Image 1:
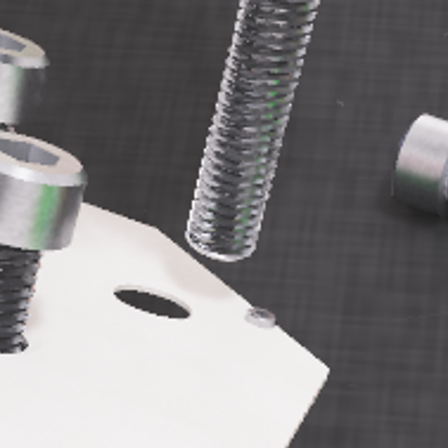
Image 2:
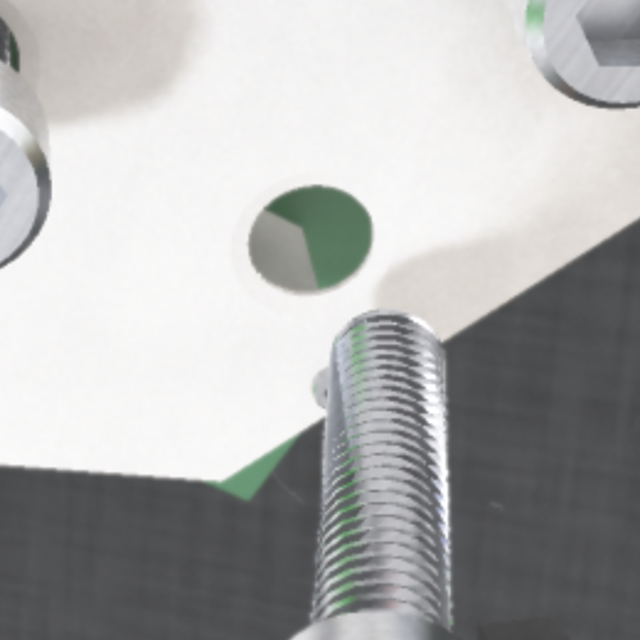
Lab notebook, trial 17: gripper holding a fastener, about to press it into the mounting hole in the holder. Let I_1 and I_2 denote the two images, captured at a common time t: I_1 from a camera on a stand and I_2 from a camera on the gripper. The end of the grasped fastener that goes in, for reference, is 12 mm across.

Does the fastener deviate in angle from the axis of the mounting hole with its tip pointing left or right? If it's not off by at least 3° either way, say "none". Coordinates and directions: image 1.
none
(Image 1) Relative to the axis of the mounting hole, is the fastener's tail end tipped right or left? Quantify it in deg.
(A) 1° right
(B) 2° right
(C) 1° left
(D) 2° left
D
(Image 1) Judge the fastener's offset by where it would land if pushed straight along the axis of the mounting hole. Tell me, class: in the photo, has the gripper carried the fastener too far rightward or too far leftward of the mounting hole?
It has carried it too far rightward.
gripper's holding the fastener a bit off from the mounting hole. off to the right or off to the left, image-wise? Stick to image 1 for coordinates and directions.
to the right
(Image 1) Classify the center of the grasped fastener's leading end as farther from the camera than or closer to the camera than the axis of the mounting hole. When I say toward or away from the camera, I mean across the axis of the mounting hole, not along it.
Farther
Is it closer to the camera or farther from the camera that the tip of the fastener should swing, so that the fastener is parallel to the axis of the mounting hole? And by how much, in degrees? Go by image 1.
Closer, 10°
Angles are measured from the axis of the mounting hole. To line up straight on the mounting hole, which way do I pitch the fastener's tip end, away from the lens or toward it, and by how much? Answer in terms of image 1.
Toward the lens, 10°
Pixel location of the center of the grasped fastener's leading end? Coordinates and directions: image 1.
(219, 244)
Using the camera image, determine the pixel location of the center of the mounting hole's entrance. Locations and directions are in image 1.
(154, 296)
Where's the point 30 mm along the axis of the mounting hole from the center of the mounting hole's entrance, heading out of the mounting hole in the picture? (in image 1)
(203, 121)
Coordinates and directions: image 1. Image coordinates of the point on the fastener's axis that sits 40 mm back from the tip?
(276, 15)
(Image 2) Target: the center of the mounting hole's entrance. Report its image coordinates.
(312, 246)
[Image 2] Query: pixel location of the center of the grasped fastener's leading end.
(387, 355)
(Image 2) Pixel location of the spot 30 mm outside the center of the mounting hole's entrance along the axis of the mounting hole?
(356, 406)
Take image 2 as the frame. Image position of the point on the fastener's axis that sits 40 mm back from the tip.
(381, 592)
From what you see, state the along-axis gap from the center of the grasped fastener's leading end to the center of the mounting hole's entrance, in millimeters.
9.7 mm
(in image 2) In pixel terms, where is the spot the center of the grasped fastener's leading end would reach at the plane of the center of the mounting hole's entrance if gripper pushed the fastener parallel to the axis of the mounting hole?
(372, 306)
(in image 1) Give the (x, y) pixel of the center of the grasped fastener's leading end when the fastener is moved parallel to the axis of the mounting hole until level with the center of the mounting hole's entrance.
(203, 297)
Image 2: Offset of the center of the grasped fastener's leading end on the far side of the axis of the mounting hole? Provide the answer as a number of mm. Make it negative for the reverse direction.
+9.4
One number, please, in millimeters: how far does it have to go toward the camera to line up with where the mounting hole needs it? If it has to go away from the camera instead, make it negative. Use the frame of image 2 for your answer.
+9.4 mm
